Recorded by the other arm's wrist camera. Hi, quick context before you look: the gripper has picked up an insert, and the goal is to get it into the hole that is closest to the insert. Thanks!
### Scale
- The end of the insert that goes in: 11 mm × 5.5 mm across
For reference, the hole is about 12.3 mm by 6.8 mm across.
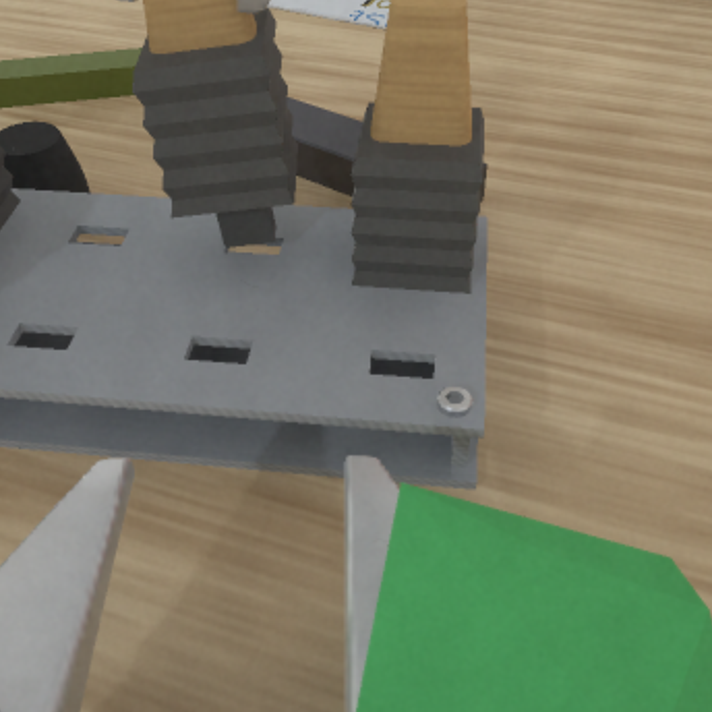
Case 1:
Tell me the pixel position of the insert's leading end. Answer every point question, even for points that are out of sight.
[251, 238]
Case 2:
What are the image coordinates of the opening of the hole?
[253, 245]
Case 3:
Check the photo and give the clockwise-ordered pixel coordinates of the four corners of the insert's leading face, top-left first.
[228, 234], [275, 228], [274, 242], [226, 247]
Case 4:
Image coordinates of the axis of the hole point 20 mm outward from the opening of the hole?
[245, 165]
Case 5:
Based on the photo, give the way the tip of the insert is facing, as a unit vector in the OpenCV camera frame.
[0.12, 0.72, 0.69]
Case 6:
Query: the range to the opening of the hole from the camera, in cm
19.7 cm
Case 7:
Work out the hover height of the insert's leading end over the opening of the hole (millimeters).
3.2 mm
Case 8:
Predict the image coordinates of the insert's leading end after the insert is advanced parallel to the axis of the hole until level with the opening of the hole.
[252, 250]
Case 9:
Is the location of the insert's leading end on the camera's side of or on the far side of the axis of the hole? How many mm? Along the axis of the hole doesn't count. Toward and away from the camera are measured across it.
camera's side, 1.7 mm
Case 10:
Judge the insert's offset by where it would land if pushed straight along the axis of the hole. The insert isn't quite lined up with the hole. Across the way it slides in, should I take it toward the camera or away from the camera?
away
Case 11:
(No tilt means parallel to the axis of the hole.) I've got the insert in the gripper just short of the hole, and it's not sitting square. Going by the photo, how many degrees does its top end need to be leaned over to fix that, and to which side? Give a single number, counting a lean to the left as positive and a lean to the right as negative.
-6°
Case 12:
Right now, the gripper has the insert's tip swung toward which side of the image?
Right
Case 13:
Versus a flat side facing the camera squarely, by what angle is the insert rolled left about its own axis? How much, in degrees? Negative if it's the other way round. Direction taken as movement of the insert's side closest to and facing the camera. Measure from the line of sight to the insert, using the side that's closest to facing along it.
11
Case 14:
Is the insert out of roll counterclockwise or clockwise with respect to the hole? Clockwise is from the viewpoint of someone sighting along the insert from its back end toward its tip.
counterclockwise
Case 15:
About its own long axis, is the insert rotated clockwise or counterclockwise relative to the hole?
counterclockwise
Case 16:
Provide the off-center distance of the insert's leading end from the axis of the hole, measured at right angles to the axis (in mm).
1.8 mm
